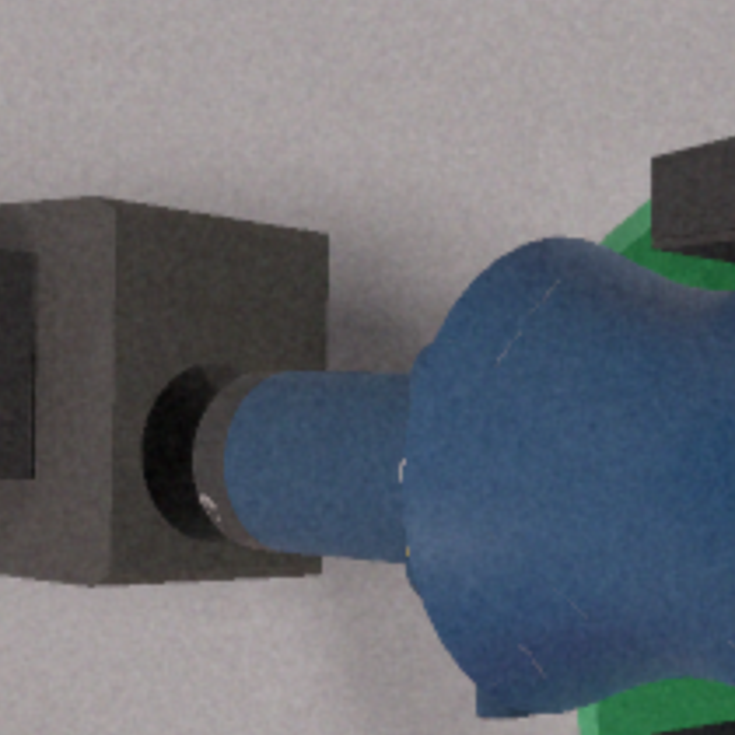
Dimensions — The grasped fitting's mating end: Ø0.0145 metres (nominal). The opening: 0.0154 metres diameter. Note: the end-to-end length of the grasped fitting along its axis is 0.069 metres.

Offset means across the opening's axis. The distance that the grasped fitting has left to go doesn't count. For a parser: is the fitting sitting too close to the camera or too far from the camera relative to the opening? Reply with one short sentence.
It is too close to the camera.
